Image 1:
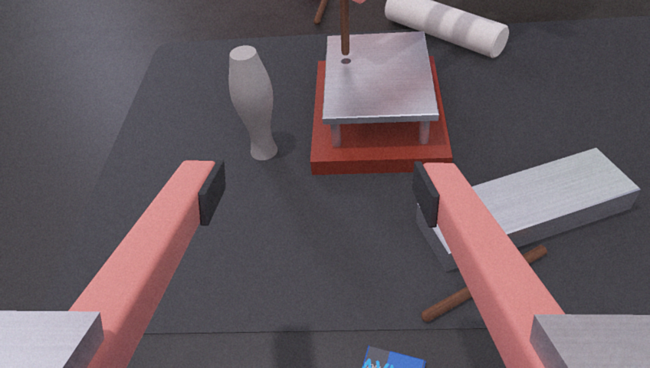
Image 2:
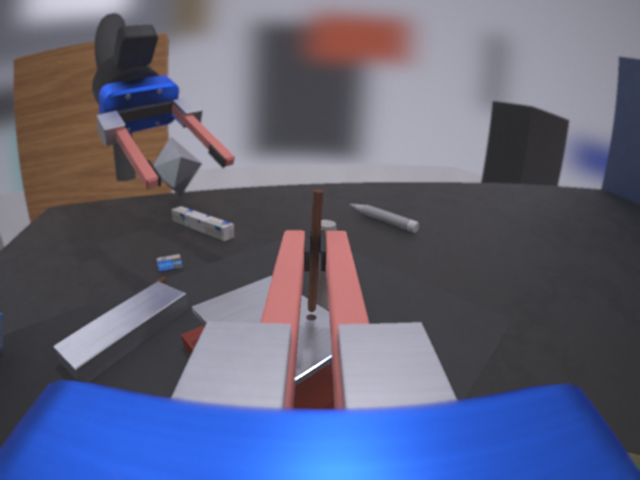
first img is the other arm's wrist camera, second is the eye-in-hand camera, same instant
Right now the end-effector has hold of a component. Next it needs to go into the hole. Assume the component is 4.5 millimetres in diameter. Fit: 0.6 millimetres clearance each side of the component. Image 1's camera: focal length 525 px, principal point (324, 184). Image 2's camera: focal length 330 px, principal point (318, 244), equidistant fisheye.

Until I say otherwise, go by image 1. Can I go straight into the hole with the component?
Yes. It's lined up and straight, so push it straight in.
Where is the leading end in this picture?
(345, 55)
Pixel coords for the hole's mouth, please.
(345, 61)
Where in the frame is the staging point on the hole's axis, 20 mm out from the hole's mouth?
(344, 28)
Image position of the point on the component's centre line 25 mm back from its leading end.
(344, 11)
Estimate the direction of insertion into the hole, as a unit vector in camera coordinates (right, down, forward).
[0.08, 0.69, 0.72]
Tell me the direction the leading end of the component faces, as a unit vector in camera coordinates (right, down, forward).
[0.05, 0.71, 0.70]
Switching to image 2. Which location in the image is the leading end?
(311, 311)
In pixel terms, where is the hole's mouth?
(311, 317)
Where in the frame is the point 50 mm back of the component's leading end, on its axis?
(316, 220)
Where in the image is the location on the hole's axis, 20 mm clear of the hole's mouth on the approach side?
(312, 284)
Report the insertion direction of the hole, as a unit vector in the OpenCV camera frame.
[-0.05, 0.91, 0.41]
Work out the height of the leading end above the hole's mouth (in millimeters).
3.8 mm
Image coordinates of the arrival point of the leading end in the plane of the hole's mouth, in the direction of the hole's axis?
(311, 317)
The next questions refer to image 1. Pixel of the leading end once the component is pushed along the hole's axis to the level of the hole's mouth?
(345, 61)
